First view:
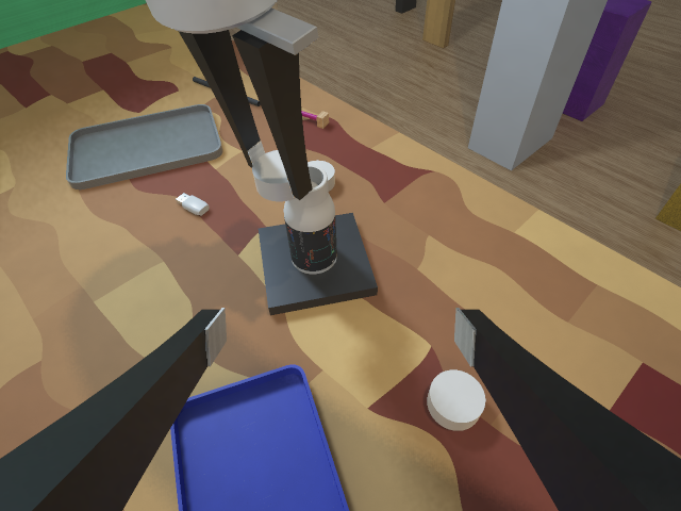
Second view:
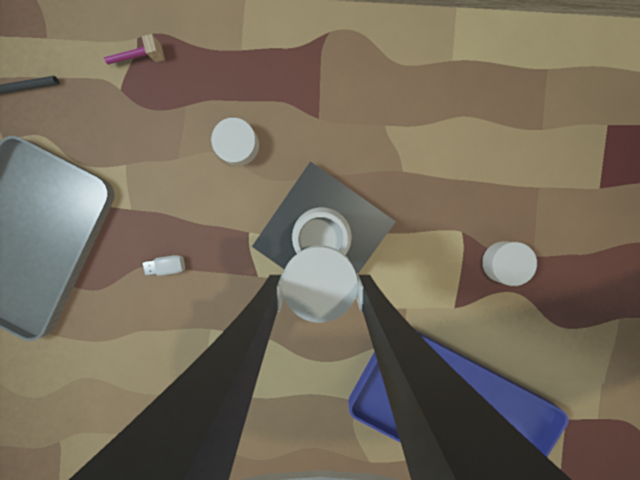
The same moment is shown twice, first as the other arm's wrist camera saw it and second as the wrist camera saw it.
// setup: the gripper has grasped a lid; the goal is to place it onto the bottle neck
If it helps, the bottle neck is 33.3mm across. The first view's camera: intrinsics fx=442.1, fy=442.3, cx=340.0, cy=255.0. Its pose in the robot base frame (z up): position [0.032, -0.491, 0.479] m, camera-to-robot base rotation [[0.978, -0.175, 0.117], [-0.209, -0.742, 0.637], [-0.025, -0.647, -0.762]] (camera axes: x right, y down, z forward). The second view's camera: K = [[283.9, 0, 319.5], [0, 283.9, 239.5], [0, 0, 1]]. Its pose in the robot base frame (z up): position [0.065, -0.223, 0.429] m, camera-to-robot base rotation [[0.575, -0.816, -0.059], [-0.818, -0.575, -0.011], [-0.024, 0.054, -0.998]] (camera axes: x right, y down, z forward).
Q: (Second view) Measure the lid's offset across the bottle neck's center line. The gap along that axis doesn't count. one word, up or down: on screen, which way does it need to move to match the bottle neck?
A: up
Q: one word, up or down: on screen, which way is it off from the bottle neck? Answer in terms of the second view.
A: down
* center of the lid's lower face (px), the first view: x=283, y=184
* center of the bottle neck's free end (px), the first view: x=305, y=177
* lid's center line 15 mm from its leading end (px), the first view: x=280, y=167
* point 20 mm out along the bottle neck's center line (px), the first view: x=303, y=156
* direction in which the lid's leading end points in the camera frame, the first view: [0.05, 0.66, 0.75]
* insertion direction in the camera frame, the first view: [0.02, 0.65, 0.76]
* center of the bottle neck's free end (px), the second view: x=320, y=239
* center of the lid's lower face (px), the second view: x=320, y=279
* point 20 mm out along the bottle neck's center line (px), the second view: x=320, y=241
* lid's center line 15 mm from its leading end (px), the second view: x=319, y=284
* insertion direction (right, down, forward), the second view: [0.02, -0.05, 1.00]
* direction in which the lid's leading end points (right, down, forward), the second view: [0.05, -0.05, 1.00]
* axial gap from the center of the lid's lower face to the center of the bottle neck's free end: 8.0 mm
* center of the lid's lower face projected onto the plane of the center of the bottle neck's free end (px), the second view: x=321, y=276
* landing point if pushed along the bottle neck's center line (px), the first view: x=284, y=192
